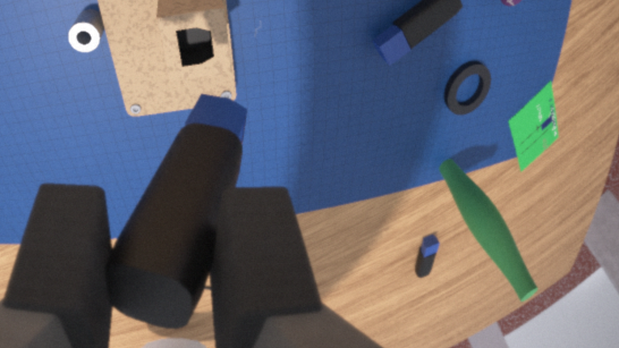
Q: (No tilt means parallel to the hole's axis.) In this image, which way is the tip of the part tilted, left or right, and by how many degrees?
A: Right, 17 degrees
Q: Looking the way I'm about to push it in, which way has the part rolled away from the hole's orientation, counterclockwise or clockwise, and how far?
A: Clockwise, 11°.
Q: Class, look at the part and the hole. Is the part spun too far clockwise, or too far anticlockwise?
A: clockwise
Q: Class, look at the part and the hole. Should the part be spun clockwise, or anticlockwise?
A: anticlockwise
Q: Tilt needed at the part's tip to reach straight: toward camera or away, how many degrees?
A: Toward, 8°
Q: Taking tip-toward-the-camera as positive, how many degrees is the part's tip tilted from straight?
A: -8 degrees
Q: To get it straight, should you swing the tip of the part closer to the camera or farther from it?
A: closer
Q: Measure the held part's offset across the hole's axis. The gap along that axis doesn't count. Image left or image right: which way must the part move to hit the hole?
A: Image left
